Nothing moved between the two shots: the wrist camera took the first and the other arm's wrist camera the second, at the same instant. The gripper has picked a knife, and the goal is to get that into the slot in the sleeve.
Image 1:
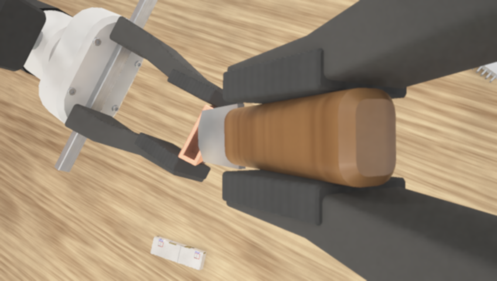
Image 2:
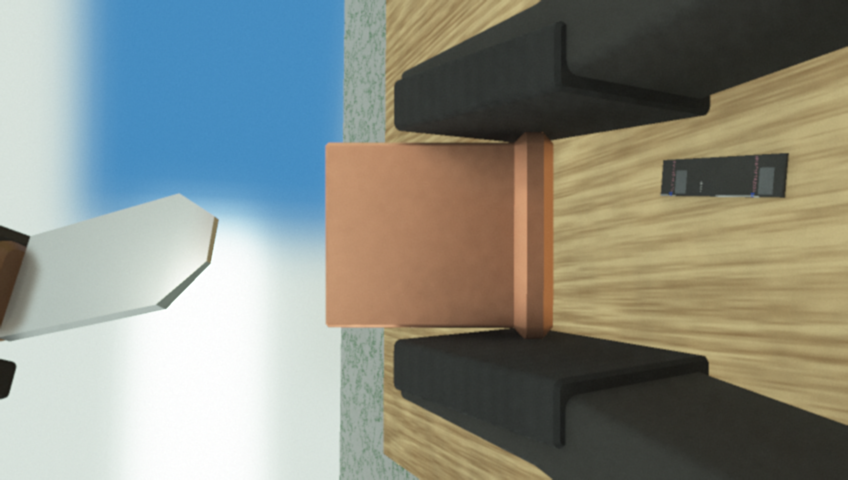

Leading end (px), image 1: (199, 136)
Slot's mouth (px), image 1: (200, 135)
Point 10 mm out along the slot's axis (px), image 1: (197, 135)
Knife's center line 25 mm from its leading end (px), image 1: (220, 136)
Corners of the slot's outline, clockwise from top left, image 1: (206, 109), (217, 115), (194, 160), (183, 154)
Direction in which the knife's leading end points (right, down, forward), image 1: [-0.41, -0.01, 0.91]
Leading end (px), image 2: (212, 239)
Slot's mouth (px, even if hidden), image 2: (330, 235)
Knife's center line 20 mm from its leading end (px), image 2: (117, 263)
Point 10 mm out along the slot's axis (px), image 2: (264, 235)
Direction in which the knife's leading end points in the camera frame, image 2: [0.91, -0.19, -0.38]
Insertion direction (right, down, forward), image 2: [1.00, 0.00, -0.02]
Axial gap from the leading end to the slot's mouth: 18 mm
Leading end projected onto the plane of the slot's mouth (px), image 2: (332, 239)
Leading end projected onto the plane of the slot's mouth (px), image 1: (204, 135)
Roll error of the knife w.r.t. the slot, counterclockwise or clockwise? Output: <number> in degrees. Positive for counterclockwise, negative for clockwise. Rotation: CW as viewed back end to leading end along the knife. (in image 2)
29
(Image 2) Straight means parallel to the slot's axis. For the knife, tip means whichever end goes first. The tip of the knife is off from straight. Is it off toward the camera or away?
toward
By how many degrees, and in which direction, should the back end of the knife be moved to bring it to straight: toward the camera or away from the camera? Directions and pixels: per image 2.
21°, toward the camera
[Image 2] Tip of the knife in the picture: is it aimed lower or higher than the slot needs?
higher
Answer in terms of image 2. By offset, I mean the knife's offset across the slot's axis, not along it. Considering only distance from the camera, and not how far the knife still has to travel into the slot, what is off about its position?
It is too far from the camera
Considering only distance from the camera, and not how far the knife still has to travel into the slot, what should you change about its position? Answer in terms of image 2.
Move it closer to the camera
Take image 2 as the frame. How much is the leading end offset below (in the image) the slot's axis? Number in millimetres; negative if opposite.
1
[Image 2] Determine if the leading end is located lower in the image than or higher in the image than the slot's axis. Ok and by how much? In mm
1 mm lower
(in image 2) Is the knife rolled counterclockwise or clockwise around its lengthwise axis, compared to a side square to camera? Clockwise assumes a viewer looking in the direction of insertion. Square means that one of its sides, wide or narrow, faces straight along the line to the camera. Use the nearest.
Counterclockwise
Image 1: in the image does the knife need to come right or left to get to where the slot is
left
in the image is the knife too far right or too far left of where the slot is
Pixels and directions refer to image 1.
too far right
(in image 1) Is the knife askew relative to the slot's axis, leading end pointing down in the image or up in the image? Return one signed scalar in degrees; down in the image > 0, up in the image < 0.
1
